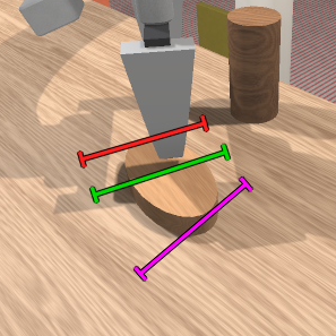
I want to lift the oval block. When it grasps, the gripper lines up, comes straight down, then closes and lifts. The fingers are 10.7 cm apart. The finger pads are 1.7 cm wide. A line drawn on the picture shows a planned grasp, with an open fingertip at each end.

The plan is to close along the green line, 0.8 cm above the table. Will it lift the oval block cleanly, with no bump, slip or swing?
Yes
